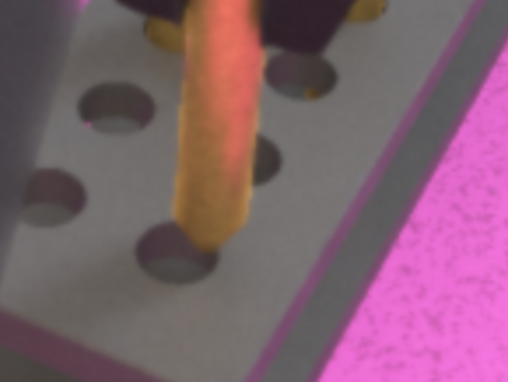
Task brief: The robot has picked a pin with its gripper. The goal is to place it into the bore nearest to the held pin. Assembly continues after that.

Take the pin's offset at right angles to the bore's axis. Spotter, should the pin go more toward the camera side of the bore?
Yes

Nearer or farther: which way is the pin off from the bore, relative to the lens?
Farther

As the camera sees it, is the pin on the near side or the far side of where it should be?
the far side

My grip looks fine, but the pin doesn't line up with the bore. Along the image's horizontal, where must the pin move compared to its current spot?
To the left of it.

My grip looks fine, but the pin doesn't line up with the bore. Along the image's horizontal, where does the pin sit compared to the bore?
To the right of it.

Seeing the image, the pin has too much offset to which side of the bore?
The right
